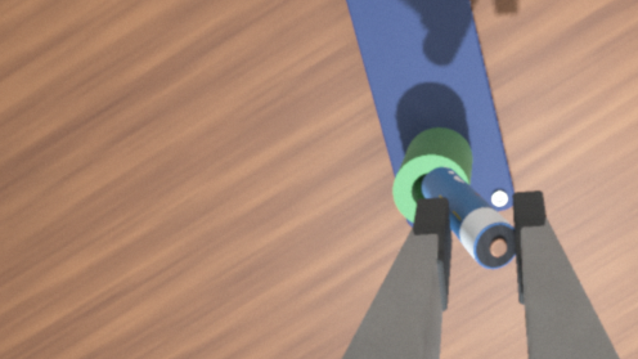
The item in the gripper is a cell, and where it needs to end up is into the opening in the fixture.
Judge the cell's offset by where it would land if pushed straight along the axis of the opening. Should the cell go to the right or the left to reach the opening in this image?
The left
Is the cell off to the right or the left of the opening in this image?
The right
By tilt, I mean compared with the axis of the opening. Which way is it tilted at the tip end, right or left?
left
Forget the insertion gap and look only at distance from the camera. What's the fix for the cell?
Move it away from the camera.
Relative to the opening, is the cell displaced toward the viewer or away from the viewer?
Toward the viewer
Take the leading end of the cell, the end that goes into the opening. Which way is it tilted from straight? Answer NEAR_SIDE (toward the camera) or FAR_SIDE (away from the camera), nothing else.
FAR_SIDE
